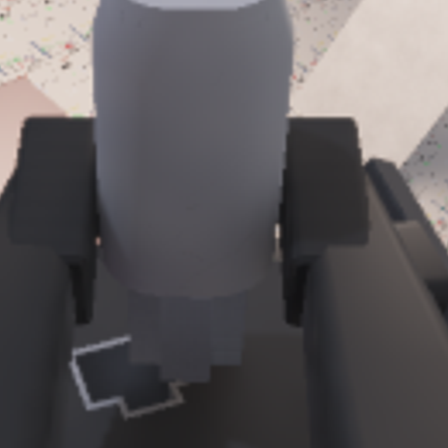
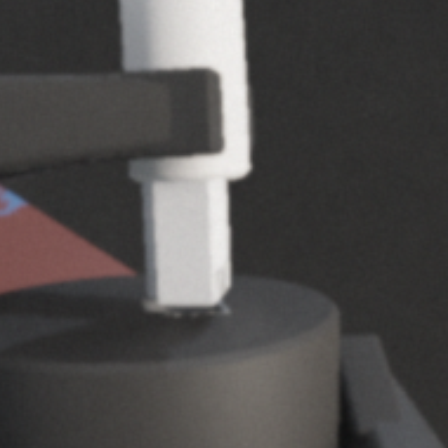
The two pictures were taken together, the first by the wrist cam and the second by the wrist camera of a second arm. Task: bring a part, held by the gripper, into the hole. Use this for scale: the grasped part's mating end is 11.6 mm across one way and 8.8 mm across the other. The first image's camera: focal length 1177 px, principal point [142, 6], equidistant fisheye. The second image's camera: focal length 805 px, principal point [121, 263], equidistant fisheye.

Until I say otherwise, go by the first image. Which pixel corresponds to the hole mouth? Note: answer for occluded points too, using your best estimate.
[135, 365]
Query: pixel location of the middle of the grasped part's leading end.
[185, 341]
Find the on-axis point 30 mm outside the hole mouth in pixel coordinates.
[131, 163]
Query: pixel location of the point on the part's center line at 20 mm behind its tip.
[188, 211]
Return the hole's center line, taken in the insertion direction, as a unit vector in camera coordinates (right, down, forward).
[0.01, 0.81, 0.58]
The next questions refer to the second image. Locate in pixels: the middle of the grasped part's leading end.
[195, 296]
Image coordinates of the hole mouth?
[190, 303]
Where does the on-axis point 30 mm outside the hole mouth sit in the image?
[180, 75]
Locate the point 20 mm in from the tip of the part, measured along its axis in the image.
[189, 136]
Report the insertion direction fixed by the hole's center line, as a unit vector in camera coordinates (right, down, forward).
[0.05, 0.99, 0.16]
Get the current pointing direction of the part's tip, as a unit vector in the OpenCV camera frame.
[0.05, 0.99, 0.16]
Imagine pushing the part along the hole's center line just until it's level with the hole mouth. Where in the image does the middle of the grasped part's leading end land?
[196, 312]
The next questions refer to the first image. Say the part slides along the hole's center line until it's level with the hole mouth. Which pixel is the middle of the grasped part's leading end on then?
[185, 353]
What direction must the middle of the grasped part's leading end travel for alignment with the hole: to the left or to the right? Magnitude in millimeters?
5.3 mm left
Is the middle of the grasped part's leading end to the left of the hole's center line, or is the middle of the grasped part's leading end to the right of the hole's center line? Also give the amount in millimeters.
5.3 mm right
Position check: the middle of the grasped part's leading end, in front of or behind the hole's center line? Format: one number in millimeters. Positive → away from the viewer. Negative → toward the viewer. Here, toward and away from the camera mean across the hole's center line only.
1.7
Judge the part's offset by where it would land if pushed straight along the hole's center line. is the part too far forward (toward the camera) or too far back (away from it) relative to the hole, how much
too far back, 1.7 mm
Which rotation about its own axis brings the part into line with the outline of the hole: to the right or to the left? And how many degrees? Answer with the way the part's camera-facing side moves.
20° right
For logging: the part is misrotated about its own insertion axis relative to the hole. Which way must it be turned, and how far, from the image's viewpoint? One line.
counterclockwise 20 degrees
